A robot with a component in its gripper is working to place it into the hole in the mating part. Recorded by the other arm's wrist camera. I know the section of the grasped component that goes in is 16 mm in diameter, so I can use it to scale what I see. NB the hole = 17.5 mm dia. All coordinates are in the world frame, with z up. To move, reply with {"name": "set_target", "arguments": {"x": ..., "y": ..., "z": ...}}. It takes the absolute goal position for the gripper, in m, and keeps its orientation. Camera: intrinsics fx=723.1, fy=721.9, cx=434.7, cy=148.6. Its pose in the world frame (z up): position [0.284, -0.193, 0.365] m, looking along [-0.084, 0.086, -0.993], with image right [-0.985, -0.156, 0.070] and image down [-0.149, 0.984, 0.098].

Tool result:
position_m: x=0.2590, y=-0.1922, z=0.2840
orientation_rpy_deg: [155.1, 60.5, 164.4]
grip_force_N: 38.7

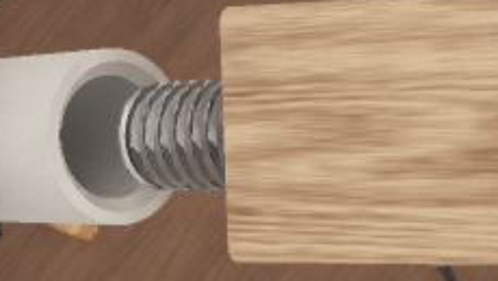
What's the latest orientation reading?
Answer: [155.1, 60.5, 164.4]
